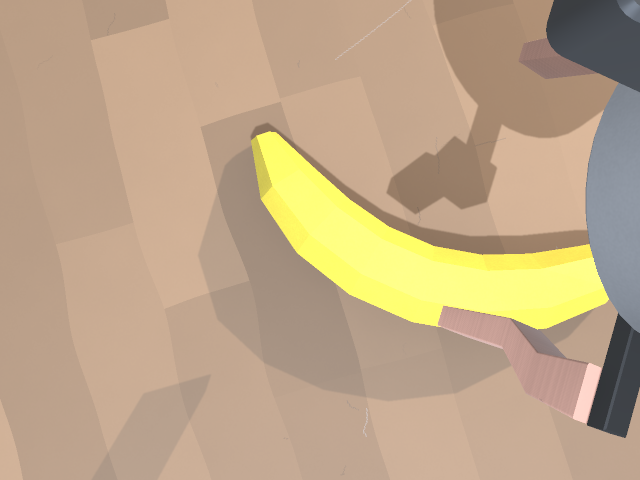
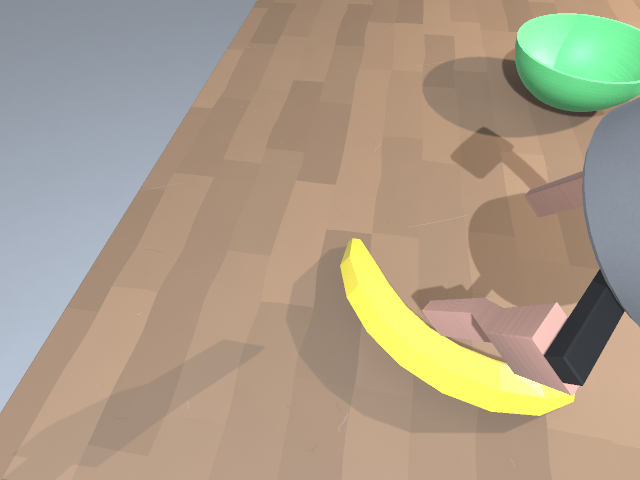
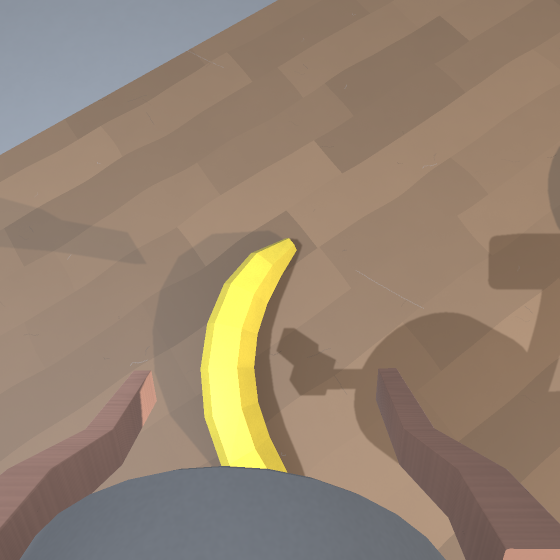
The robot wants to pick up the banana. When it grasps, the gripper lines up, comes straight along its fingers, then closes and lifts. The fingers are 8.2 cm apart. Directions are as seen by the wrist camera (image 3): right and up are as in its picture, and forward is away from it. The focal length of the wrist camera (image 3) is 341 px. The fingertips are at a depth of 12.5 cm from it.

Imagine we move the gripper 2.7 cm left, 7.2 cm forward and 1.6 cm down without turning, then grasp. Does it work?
Yes.

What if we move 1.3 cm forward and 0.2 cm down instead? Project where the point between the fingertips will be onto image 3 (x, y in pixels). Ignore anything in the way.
(265, 380)

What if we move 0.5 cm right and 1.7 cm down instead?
(277, 431)

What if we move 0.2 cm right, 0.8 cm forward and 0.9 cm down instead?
(270, 402)

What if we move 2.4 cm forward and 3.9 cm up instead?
(266, 279)
